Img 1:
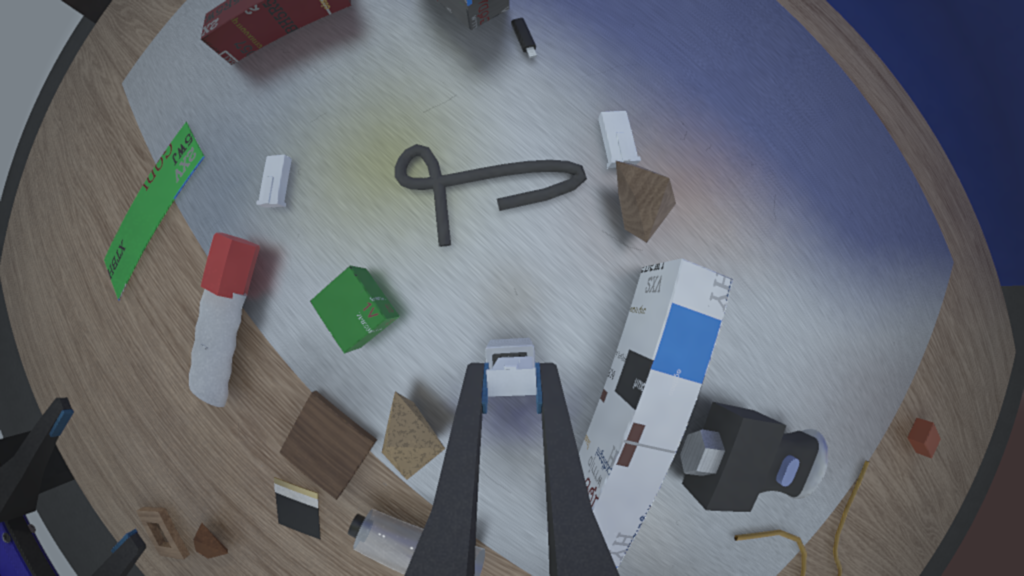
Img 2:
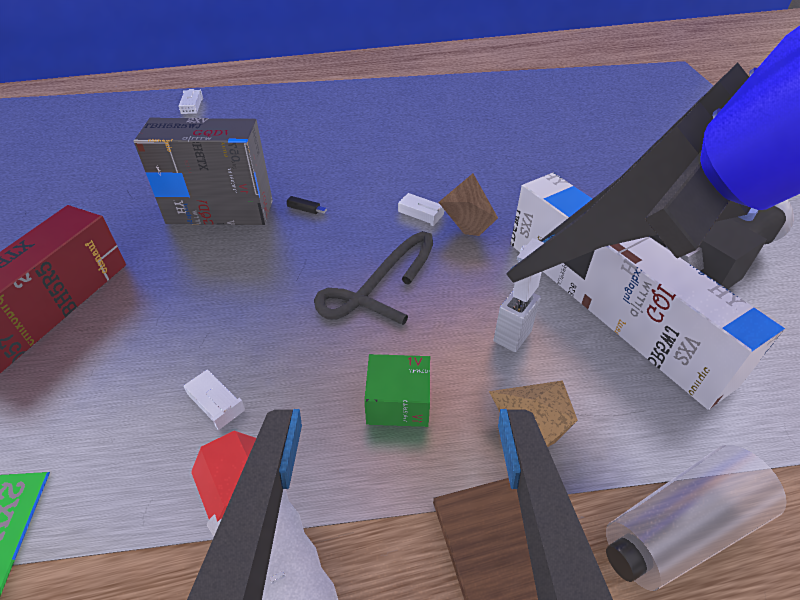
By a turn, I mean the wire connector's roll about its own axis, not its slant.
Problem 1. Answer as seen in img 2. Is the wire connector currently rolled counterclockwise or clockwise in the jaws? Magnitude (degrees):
3° counterclockwise
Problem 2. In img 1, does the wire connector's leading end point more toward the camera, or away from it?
Away
